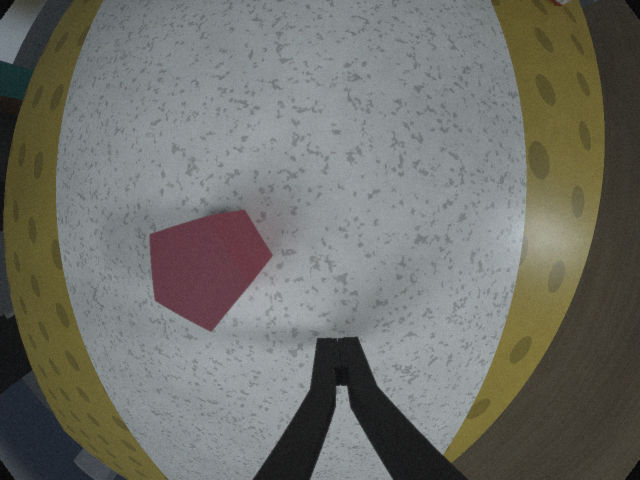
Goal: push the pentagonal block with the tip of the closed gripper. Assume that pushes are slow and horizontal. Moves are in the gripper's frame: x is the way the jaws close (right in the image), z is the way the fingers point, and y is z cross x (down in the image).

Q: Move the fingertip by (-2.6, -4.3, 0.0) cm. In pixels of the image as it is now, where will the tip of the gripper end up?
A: (266, 247)

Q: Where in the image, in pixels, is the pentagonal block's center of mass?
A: (213, 261)

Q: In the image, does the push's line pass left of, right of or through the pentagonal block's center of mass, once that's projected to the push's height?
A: Right of it

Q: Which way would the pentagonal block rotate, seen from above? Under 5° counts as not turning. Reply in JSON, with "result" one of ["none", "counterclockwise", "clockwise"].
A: {"result": "counterclockwise"}

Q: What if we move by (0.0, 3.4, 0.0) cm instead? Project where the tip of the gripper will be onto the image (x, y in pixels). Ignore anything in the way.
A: (335, 400)

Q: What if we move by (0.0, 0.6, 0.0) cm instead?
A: (337, 357)

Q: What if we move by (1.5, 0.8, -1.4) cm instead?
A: (376, 379)

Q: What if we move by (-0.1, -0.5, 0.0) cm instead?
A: (335, 336)

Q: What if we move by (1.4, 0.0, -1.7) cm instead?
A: (380, 370)
